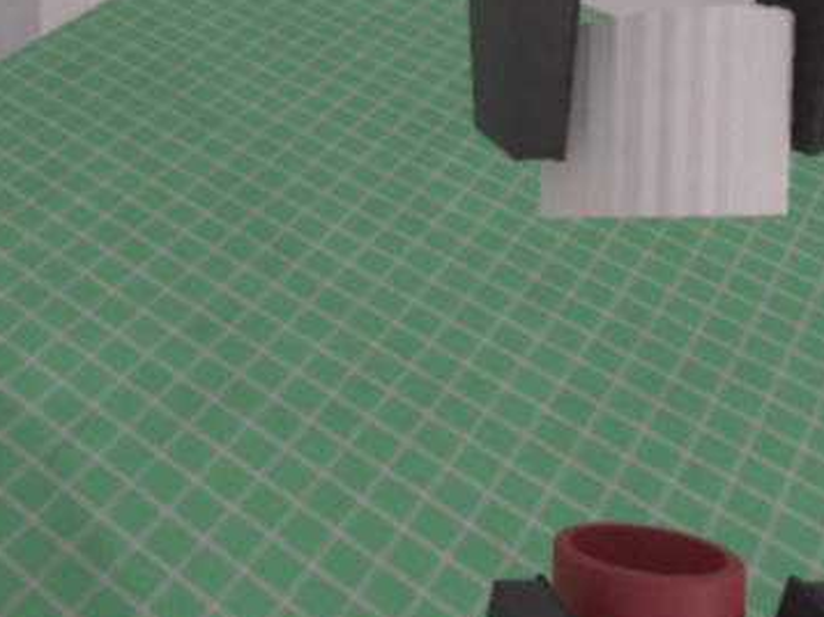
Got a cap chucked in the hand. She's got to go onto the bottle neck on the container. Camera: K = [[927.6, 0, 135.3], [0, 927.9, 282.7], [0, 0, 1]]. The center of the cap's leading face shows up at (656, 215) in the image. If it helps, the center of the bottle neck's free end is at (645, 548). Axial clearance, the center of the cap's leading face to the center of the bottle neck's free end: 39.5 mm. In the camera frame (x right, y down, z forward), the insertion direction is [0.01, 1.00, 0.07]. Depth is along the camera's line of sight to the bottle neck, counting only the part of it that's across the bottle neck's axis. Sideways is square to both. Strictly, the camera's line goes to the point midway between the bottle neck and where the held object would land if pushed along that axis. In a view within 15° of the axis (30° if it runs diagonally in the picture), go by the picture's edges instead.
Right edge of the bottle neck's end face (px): (742, 563)
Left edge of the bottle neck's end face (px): (556, 535)
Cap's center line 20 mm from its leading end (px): (661, 39)
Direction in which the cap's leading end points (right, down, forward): [0.02, 1.00, 0.07]
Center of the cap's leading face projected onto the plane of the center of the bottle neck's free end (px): (646, 548)
